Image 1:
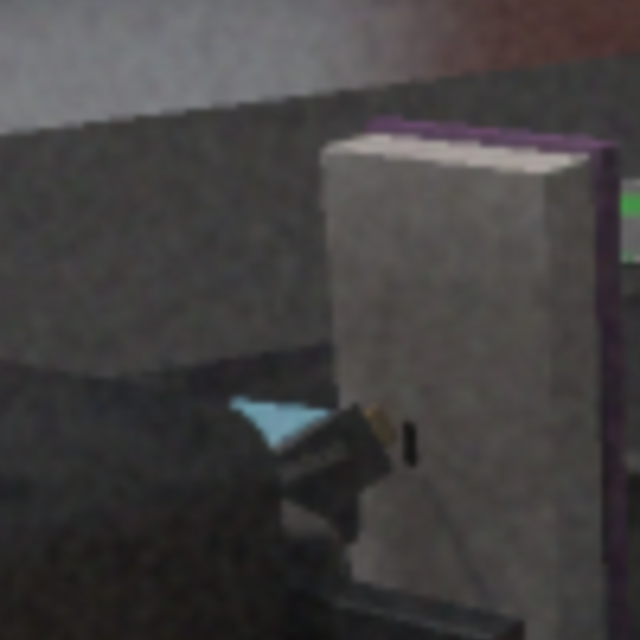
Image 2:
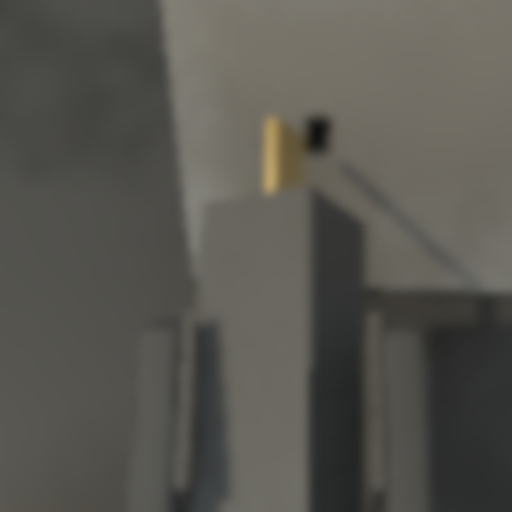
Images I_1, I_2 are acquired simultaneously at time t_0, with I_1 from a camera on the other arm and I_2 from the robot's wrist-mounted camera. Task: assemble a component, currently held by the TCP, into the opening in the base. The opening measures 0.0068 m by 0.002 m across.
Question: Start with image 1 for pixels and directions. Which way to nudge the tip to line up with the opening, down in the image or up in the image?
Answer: Down
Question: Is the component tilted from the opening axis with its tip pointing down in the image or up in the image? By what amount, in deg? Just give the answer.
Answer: Up, 8°
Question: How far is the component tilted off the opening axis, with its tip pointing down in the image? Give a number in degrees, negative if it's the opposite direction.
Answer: -8
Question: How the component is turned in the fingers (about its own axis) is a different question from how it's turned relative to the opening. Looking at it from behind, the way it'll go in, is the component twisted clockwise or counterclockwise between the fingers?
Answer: counterclockwise
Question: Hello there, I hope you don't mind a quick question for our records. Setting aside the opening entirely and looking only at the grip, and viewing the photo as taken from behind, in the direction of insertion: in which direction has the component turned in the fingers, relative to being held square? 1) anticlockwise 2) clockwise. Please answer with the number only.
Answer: 1
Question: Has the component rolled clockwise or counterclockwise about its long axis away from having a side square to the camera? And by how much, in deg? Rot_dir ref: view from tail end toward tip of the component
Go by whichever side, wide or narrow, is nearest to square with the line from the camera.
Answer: Hard to tell from this view: probably between 49° clockwise and 0°. I'd look again from closer, or from another side.
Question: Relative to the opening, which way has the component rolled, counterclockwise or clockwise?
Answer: Counterclockwise
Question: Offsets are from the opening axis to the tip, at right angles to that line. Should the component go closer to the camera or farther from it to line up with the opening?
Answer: Closer
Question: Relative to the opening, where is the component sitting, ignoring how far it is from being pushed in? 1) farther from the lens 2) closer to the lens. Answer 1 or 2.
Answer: 1
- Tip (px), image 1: (387, 422)
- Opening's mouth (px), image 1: (410, 444)
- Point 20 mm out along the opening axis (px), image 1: (316, 488)
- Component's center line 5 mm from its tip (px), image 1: (366, 437)
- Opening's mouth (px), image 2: (317, 136)
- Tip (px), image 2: (286, 128)
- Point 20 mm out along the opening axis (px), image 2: (309, 342)
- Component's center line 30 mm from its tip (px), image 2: (281, 472)
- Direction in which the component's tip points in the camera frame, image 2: [0.02, -0.87, 0.48]
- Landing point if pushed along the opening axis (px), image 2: (287, 115)
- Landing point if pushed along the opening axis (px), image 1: (393, 419)
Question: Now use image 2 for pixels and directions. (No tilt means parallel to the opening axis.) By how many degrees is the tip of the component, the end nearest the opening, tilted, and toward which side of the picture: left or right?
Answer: 2° to the left
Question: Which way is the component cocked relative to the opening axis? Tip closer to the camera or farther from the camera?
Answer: Closer
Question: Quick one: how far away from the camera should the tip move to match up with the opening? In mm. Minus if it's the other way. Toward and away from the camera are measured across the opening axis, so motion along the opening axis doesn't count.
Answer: +3.3
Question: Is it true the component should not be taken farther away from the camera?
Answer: No
